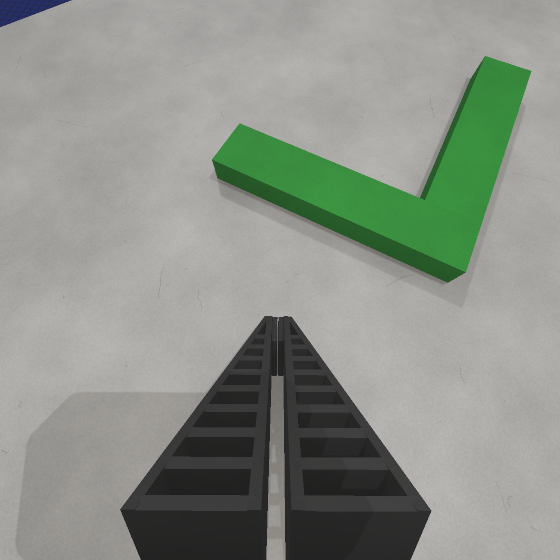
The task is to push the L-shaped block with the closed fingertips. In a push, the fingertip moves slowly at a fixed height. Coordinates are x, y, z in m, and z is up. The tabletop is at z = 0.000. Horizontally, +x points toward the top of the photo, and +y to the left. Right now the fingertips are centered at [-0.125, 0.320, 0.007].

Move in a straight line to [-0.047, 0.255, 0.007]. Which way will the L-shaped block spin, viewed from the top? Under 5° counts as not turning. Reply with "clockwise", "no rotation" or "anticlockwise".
no rotation
